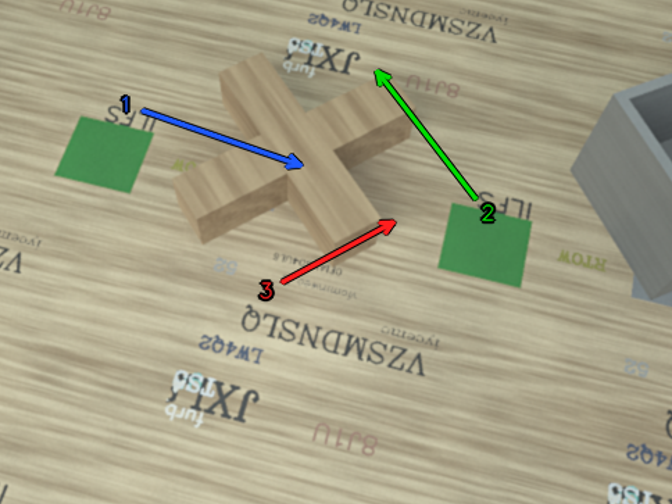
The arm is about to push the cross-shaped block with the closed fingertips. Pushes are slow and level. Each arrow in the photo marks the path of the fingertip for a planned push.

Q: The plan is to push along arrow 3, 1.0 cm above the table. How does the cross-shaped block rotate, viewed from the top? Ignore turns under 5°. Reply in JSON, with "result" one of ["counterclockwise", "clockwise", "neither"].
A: {"result": "counterclockwise"}

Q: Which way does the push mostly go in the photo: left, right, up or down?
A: right

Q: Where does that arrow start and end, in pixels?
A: From (282, 281) to (392, 222)
